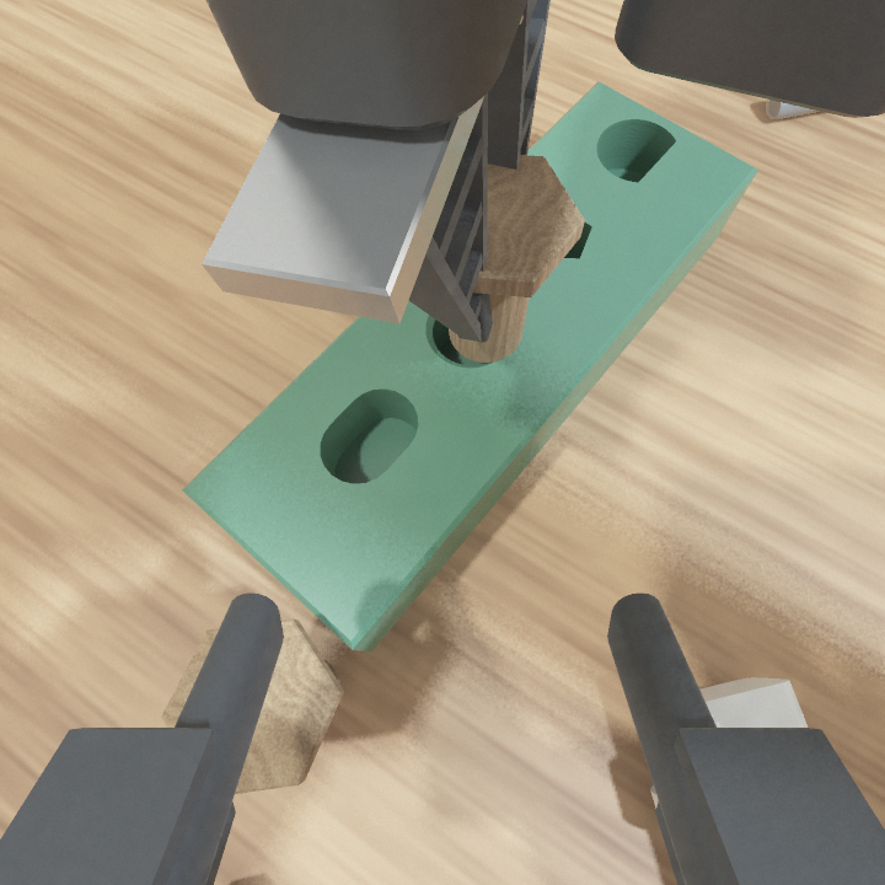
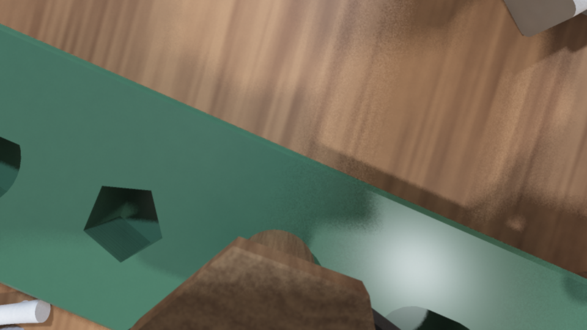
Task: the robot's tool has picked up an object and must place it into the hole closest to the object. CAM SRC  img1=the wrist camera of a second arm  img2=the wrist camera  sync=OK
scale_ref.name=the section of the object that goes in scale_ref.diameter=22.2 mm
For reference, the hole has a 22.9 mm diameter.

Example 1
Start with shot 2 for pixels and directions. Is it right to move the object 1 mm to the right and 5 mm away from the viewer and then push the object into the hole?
Yes. It's already straight, so go ahead.
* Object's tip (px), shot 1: (485, 330)
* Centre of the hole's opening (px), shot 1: (470, 328)
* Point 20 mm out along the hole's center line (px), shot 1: (471, 289)
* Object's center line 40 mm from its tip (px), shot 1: (492, 241)
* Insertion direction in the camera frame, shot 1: [0.02, 0.34, 0.94]
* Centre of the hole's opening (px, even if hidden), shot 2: (276, 287)
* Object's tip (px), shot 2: (274, 270)
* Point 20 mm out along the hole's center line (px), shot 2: (273, 321)
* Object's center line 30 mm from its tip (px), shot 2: (267, 321)
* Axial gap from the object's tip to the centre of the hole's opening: 0 mm
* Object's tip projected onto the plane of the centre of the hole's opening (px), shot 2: (274, 269)
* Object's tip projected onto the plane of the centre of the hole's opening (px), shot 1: (485, 330)
